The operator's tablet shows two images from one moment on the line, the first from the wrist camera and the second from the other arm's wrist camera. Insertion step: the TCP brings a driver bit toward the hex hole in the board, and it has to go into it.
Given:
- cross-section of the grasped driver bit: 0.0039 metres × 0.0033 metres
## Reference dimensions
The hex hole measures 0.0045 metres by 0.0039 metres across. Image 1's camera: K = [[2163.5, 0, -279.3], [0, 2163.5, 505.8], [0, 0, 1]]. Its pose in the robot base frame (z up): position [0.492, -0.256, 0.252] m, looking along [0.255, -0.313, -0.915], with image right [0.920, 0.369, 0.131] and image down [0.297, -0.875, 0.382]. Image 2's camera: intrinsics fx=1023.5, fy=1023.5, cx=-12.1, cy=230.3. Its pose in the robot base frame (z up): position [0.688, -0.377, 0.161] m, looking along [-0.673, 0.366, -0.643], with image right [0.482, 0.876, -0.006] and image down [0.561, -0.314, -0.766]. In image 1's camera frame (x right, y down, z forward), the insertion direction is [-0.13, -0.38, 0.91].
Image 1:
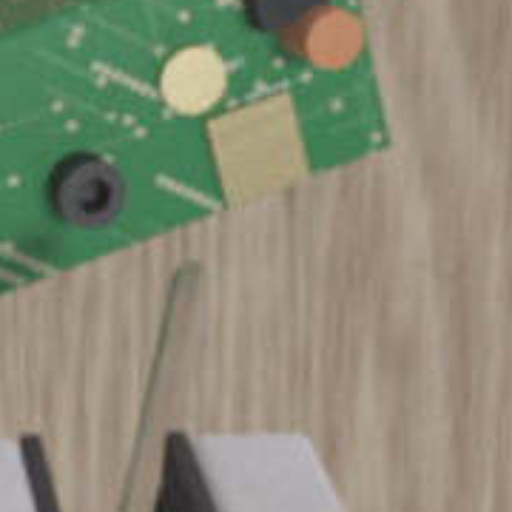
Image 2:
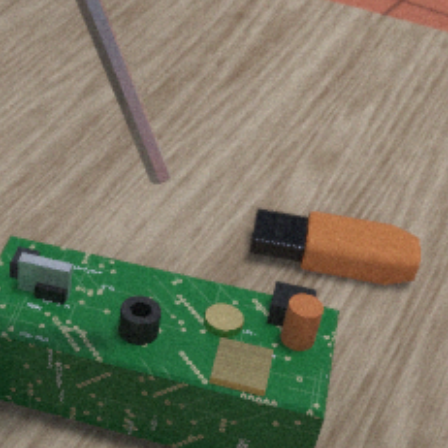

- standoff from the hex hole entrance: 31 mm
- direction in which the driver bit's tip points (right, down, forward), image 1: [0.27, -0.51, 0.82]

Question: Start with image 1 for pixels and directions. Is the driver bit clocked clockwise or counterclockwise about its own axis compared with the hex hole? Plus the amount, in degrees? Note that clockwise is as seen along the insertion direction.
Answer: 18 degrees clockwise

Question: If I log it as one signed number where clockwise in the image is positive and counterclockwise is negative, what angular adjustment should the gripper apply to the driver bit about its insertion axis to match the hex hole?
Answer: -18°
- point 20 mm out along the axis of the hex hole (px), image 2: (151, 227)
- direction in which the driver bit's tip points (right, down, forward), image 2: [0.41, 0.78, 0.48]

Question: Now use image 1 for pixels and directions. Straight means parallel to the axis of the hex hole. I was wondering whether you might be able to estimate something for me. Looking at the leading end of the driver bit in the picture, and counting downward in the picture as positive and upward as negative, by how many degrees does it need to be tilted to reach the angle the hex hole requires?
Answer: +9°

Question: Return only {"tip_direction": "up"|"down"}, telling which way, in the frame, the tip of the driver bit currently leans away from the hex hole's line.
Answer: {"tip_direction": "up"}

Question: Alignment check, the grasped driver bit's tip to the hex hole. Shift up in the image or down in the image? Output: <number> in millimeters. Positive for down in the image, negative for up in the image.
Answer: 0
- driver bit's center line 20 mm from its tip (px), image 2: (120, 78)
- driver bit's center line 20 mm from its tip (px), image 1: (172, 369)
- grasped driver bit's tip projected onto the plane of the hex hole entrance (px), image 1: (99, 195)
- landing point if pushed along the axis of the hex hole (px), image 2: (144, 311)
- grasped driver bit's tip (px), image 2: (161, 178)
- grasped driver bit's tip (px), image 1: (192, 275)
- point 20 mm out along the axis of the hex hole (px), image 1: (150, 245)
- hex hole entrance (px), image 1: (93, 196)
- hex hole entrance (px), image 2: (141, 309)

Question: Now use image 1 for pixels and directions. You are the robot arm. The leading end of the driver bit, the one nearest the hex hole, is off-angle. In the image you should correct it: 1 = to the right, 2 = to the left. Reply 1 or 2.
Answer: 2

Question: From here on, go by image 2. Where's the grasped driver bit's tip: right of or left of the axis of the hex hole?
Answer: right

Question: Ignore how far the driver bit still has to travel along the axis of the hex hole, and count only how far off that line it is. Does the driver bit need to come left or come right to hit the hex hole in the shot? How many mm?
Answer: Left, 1 mm
